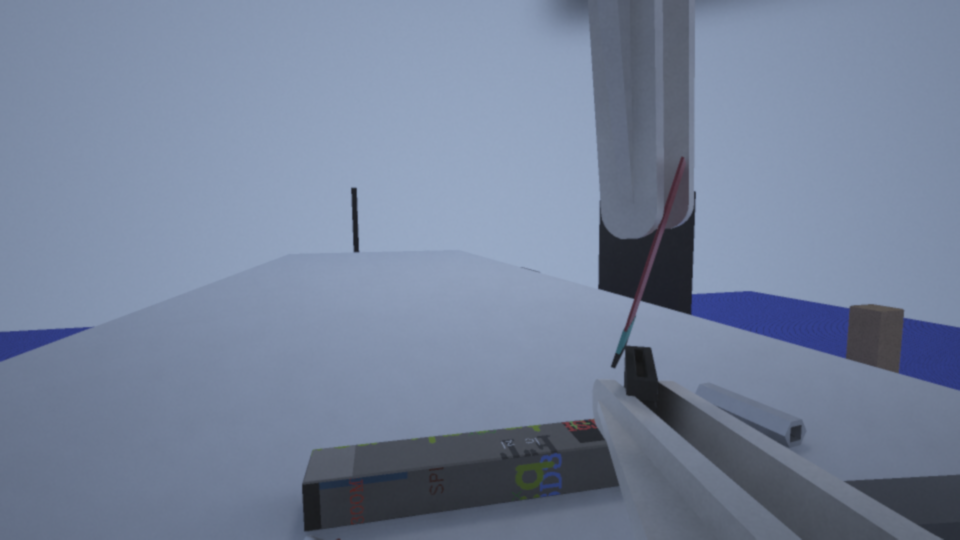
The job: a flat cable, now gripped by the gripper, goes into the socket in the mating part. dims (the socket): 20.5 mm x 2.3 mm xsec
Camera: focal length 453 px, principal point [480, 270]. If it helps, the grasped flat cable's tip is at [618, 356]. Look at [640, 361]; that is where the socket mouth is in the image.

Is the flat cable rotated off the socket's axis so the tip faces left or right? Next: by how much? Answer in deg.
15 degrees left

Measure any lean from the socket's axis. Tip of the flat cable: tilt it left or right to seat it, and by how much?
Right by 15°

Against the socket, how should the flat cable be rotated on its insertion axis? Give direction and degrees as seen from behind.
Anticlockwise 9°

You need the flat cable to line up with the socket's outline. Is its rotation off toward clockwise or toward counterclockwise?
It's off toward clockwise.

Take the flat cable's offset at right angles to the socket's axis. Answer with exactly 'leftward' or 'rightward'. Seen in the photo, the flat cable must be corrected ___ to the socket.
rightward

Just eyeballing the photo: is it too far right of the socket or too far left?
It's too far left.

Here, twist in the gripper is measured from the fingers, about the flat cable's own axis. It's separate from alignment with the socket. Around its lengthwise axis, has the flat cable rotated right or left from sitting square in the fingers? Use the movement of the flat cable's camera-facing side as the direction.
right
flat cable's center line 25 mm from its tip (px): [647, 269]
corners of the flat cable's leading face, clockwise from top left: [621, 346], [625, 347], [615, 368], [610, 367]
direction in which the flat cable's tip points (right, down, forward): [-0.23, 0.94, 0.24]
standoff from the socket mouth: 1.1 mm
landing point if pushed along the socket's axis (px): [618, 360]
